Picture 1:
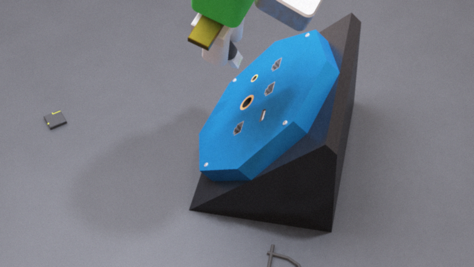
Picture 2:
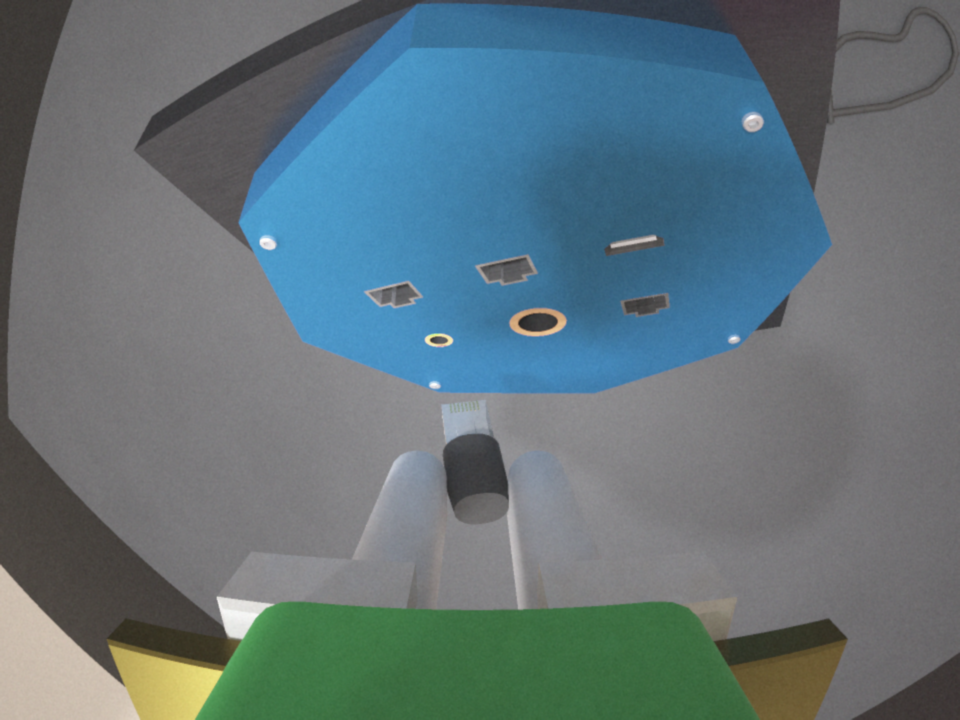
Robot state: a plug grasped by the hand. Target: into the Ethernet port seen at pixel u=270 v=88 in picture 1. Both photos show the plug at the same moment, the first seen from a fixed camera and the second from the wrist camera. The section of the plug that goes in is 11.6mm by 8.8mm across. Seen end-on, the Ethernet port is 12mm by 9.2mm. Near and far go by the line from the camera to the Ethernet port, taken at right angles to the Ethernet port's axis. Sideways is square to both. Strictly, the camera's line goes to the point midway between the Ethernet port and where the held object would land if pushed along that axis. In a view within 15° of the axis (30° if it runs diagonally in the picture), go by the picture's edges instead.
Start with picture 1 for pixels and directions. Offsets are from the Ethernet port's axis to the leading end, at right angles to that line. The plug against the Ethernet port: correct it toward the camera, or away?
toward the camera
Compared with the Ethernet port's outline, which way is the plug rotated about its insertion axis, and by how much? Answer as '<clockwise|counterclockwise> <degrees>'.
clockwise 21
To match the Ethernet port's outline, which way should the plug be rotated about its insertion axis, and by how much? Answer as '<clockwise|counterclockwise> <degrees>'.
counterclockwise 21
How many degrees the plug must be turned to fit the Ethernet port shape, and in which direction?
21° counterclockwise
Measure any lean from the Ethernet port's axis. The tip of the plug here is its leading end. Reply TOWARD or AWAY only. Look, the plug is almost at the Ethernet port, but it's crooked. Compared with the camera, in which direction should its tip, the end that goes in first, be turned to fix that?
TOWARD
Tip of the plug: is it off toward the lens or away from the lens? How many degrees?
Away from the lens, 30°
